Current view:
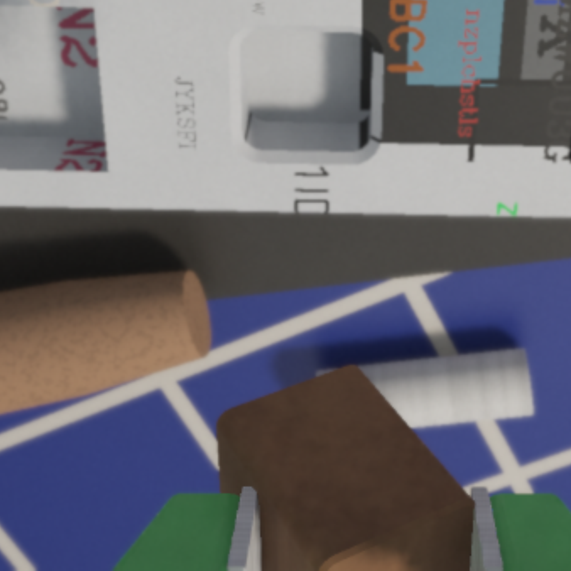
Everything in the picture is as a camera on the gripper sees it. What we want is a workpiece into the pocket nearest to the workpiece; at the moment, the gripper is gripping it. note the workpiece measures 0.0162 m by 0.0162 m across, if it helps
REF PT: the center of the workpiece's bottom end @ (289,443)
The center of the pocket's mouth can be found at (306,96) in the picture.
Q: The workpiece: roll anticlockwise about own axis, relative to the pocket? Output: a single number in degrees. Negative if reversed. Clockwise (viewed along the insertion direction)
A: 1.2
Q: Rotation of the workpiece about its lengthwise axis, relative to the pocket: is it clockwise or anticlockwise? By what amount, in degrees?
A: anticlockwise, 1.2 deg
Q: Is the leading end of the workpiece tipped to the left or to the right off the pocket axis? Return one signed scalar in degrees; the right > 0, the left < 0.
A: -30.4
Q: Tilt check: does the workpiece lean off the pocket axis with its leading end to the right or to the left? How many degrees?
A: left, 30.4 deg
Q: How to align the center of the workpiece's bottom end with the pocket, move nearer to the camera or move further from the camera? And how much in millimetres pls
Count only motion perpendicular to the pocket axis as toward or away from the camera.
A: nearer, 10.0 mm
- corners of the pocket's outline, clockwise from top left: (238,33), (373,36), (370,156), (241,154)
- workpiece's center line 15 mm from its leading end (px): (362,542)
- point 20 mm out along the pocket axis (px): (298,162)
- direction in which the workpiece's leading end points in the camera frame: [-0.50, -0.47, 0.73]
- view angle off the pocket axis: 25.1 deg
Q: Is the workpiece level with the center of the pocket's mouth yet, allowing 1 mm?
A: no
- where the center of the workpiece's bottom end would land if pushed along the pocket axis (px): (314,160)
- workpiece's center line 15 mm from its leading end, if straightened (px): (280,552)
